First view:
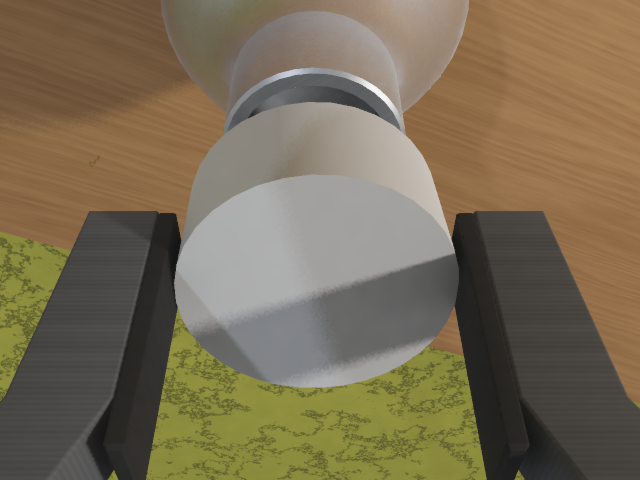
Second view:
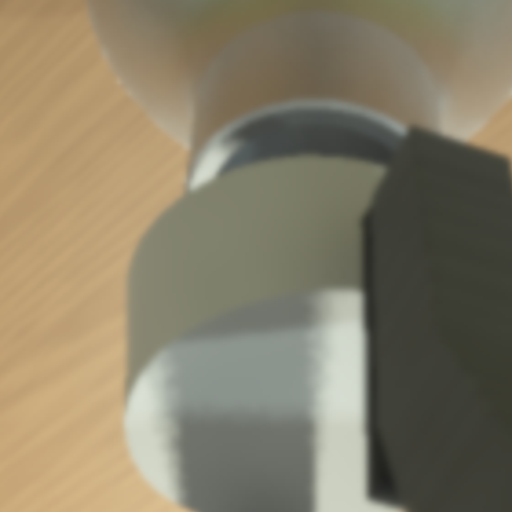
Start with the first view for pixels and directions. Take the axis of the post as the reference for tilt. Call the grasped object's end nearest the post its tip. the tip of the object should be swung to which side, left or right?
right
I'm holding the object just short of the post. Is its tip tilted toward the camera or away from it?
Away from the camera.
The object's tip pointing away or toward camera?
away
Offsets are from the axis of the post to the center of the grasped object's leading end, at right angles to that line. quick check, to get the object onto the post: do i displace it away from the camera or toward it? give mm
toward the camera, 1.4 mm
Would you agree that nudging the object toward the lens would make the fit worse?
No
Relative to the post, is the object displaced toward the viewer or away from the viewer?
Away from the viewer
